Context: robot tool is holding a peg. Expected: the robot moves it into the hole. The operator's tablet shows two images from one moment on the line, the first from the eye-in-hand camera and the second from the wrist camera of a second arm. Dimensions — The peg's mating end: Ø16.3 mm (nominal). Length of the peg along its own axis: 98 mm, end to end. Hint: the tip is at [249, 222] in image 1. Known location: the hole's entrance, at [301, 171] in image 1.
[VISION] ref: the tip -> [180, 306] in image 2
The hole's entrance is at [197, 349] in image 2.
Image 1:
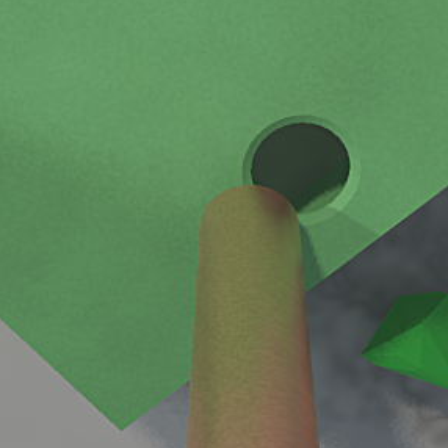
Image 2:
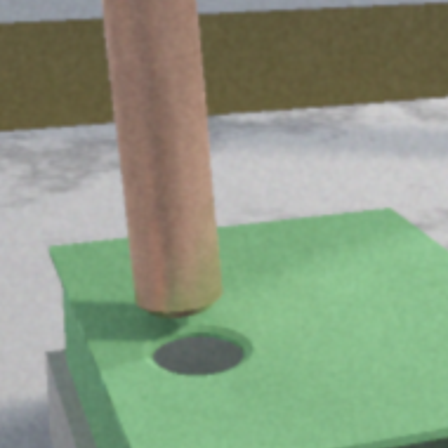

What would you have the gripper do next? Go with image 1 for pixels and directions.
Tilt the peg's back end 4° to the right and 6° toward the viewer, pivoting on its tip. Shift the peg 10 mm to the right and 6 mm toward the viewer. Then push it straight in.

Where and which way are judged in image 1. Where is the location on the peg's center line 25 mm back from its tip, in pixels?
[250, 309]

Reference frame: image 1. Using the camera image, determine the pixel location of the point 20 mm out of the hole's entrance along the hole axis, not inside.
[314, 220]

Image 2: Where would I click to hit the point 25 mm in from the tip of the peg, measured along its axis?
[166, 175]

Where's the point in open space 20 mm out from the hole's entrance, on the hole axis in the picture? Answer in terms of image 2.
[196, 243]

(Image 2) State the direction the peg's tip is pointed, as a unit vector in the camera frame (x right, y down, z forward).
[0.08, 0.97, 0.23]

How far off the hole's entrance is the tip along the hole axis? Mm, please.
3 mm

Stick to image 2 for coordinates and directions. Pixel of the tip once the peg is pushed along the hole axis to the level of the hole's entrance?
[180, 321]

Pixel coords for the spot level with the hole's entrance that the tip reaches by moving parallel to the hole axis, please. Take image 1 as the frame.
[248, 214]
